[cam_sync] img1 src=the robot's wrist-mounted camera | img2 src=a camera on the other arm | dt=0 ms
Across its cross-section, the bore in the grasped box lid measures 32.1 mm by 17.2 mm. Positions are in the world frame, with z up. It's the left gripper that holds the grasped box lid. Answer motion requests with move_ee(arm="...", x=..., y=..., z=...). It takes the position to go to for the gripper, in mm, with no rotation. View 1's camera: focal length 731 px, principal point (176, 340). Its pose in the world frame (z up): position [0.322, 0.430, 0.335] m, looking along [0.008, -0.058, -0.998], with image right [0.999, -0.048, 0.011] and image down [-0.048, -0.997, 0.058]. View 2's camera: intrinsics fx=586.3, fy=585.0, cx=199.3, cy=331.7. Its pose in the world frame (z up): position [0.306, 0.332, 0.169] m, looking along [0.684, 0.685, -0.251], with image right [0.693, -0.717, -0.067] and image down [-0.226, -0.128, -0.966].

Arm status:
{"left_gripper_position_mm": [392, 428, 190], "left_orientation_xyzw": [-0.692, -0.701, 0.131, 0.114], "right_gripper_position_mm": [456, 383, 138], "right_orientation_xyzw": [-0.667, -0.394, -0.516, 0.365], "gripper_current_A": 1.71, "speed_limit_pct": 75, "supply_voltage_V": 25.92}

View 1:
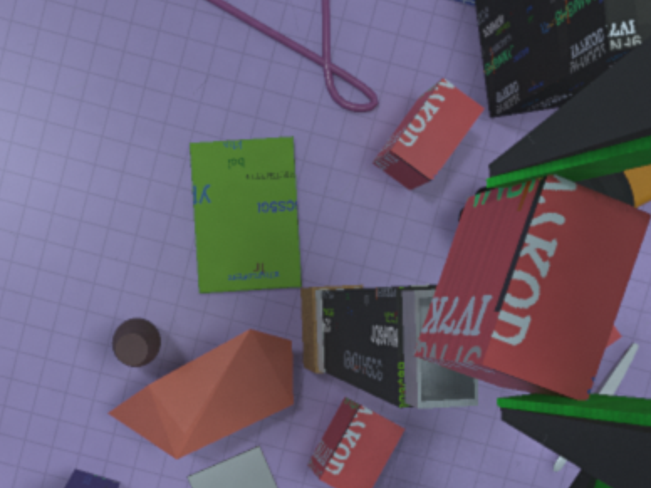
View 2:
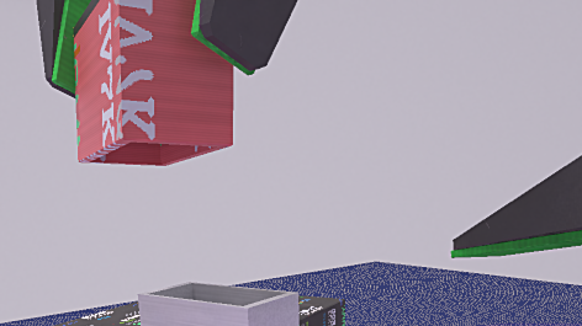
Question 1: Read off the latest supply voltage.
25.92 V
